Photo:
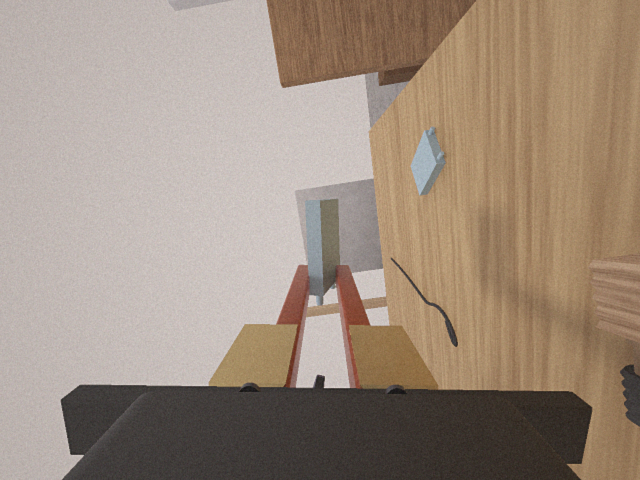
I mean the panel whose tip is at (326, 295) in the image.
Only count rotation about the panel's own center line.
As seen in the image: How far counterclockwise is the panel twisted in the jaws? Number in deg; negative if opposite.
-18
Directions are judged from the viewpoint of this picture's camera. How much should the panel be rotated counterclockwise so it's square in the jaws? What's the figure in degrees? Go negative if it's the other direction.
18
